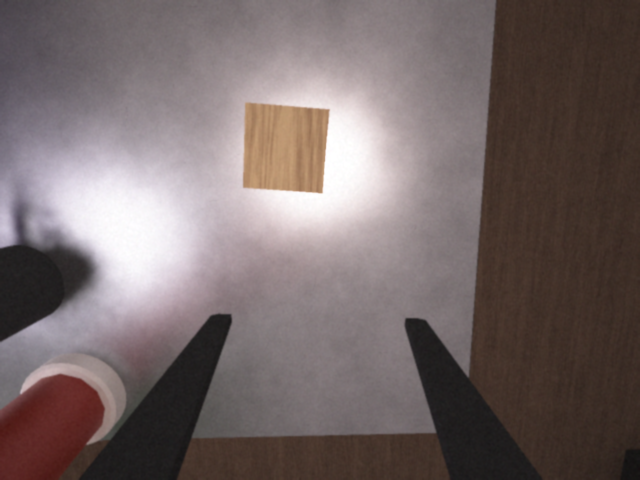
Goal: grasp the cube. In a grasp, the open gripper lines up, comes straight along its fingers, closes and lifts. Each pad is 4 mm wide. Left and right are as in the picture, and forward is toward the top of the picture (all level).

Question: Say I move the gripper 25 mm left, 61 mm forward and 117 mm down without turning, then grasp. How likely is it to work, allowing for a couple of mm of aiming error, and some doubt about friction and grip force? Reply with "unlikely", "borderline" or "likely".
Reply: borderline

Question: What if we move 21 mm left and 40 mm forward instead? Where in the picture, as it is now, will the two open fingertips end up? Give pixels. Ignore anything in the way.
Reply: (168, 215) and (353, 219)

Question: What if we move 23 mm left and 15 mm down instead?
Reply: (188, 301) and (344, 304)
